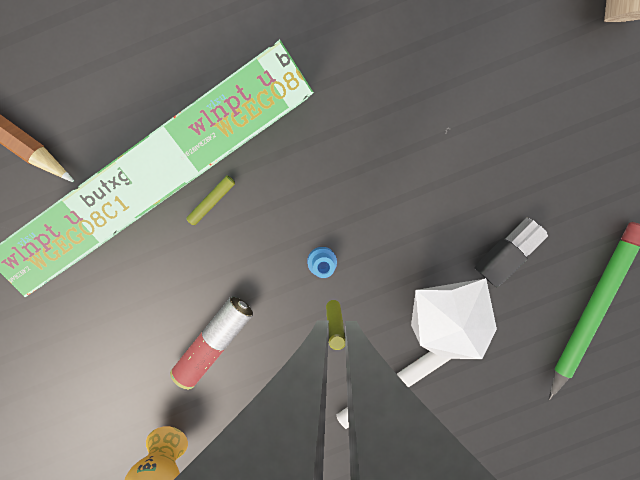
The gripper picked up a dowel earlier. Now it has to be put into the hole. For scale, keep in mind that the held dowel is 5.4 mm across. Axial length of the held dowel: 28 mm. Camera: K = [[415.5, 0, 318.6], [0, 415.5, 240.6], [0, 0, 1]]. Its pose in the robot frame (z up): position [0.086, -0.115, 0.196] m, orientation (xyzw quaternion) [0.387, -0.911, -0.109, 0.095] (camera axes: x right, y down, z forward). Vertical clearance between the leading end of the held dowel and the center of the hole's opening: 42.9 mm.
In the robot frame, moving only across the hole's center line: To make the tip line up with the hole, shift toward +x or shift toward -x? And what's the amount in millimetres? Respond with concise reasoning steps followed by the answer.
Move to the right ≈ 0.7 mm, along [-0.47, -0.88, 0.00]
Move away from the viewer ≈ 0.2 mm, along [-0.88, 0.47, 0.00]
x: 0.7 × -0.47 + 0.2 × -0.88 = -0.5 mm
Answer: 0.5 mm -x

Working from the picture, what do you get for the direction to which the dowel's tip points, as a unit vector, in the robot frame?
[-0.06, -0.04, -1.00]

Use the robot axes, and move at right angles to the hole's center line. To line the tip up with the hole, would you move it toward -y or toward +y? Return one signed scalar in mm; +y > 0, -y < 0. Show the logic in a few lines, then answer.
Move to the right ≈ 0.7 mm, along [-0.47, -0.88, 0.00]
Move away from the viewer ≈ 0.2 mm, along [-0.88, 0.47, 0.00]
y: 0.7 × -0.88 + 0.2 × 0.47 = -0.5 mm
Answer: -0.5

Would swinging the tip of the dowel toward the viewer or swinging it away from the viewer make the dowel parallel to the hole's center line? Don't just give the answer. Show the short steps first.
Tip at (333, 306)
20 mm back along its center line: (336, 330)
If it were straight, that would be at (340, 331)
The difference has a component of 1.9 px toward the viewer
At about 2.73 px/mm, that's 1.9 / 2.73 = 0.7 mm
Its tail end leans asin(0.7 / 20) = 2° that way, so its tip points away from the viewer
Answer: toward

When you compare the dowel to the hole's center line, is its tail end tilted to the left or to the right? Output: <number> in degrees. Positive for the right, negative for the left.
-4

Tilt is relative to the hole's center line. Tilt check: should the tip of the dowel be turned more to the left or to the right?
left

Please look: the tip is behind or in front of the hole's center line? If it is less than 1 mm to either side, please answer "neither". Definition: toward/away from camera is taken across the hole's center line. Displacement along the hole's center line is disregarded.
neither
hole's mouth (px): (323, 267)
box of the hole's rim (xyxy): [317, 261, 330, 273]
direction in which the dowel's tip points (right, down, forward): [-0.01, -0.26, 0.97]
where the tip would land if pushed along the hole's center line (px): (322, 267)
